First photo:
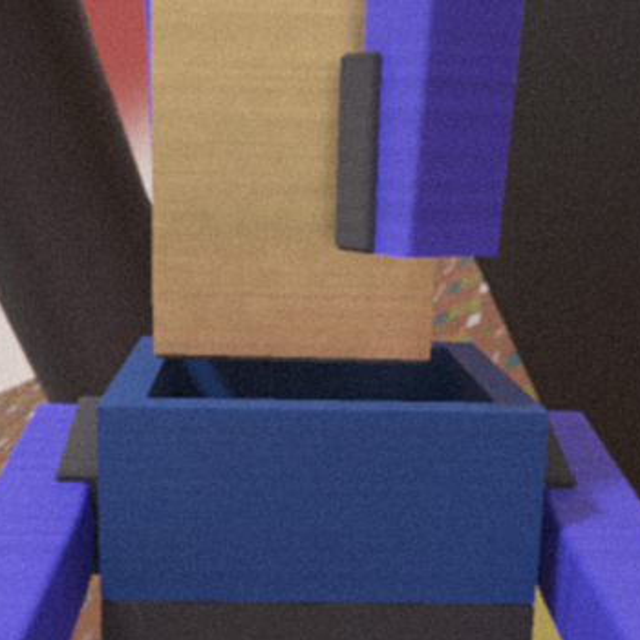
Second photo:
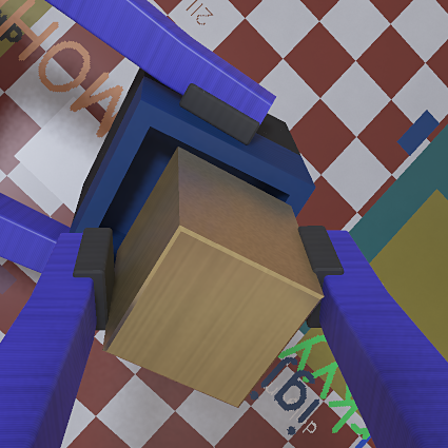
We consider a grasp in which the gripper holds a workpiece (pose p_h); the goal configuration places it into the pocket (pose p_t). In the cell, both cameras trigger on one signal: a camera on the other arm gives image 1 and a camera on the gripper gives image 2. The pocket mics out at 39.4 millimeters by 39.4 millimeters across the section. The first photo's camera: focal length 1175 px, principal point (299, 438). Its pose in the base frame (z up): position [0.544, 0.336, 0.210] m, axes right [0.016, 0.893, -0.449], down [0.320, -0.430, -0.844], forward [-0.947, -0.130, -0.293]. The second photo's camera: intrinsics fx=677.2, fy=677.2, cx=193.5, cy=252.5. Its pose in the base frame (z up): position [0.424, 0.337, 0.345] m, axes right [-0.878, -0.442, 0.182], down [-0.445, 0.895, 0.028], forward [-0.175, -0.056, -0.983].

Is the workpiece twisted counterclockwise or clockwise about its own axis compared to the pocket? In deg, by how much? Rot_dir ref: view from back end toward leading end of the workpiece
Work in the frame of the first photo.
1.8° clockwise
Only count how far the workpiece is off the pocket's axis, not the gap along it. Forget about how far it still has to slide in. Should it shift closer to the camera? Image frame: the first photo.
Yes
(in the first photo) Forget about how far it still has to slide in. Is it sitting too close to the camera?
No
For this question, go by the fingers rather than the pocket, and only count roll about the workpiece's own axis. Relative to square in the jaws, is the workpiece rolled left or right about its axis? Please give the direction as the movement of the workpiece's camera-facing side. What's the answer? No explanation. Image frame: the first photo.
left
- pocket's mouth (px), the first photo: (314, 368)
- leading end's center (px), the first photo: (292, 340)
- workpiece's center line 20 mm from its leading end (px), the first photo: (295, 183)
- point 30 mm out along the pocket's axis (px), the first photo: (320, 126)
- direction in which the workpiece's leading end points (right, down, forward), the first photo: [-0.02, 0.97, 0.24]
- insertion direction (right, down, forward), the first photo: [-0.02, 0.97, 0.24]
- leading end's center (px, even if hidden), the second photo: (202, 227)
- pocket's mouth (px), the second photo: (185, 225)
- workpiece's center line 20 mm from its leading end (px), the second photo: (206, 266)
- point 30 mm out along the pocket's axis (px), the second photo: (187, 286)
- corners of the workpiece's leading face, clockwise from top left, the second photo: (179, 148), (287, 205), (223, 297), (120, 248)
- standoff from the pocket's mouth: 3.1 mm
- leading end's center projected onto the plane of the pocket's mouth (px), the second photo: (202, 222)
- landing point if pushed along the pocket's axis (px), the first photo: (292, 363)
